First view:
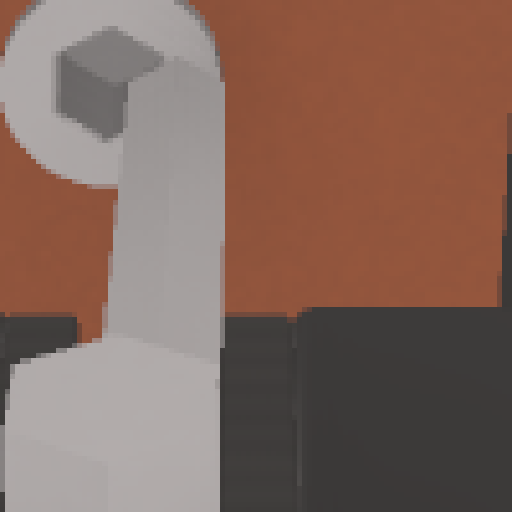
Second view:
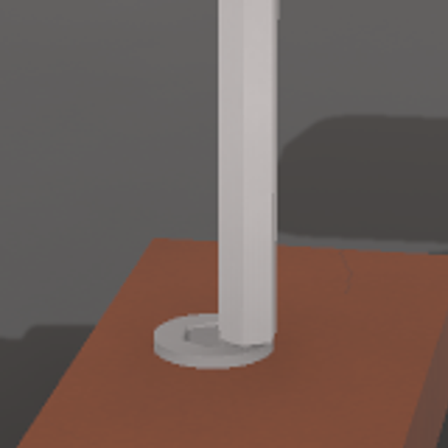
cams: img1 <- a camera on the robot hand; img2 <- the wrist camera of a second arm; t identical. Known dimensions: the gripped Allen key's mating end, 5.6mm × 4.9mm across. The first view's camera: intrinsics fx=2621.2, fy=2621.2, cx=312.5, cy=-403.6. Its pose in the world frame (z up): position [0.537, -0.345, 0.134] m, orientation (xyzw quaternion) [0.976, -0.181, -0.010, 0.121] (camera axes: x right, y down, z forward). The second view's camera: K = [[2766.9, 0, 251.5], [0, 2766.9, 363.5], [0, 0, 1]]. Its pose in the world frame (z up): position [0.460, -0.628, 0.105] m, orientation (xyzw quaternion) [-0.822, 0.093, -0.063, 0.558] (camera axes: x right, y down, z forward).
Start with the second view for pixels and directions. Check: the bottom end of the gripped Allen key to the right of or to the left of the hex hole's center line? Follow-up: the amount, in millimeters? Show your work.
Tip at (247, 338), hex hole at (213, 334)
Gap along the axis ≈ 0.2 mm
Pushed straight in, it lands at (247, 340)
Its miss has a component of 34.2 px right
Scale that way ≈ 10.8 px/mm
Offset = 34.2 / 10.8 = 3.2 mm
Answer: right, 3.2 mm
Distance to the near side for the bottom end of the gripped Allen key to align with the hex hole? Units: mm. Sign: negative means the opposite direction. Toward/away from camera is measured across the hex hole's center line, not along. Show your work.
The second view: tip at (247, 338), hex hole at (213, 334)
The first view: tip at (177, 105), hex hole at (110, 85)
Let g be the gap along the axis, d the offset away from the second view's camera, and s the offset to the right in the second view
s ≈ 3.2 mm
In the second view it looks -0.4 mm out along the axis: 0.93 g + 0.36 d = -0.4
In the first view it looks 0.6 mm out along the axis: 0.42 g - 0.88 d - 0.25 s = 0.6
Solving: g = 0.2 mm, d = -1.5 mm
Answer: -1.5
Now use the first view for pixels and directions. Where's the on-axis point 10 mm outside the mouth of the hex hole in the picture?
(99, 176)
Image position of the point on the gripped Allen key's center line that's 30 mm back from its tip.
(159, 430)
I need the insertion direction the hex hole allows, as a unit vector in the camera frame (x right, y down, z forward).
[-0.02, -0.24, 0.97]
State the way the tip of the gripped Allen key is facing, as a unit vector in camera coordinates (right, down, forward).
[-0.03, -0.24, 0.97]
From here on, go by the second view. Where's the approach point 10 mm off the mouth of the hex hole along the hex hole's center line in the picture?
(212, 232)
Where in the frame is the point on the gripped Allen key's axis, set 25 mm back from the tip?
(248, 76)
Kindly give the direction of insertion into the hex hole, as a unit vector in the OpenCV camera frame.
[0.00, 0.93, 0.37]
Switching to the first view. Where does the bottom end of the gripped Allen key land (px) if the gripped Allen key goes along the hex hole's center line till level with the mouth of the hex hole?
(177, 104)
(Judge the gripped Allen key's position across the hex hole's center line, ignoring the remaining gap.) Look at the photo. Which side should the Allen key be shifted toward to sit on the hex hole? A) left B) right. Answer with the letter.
A
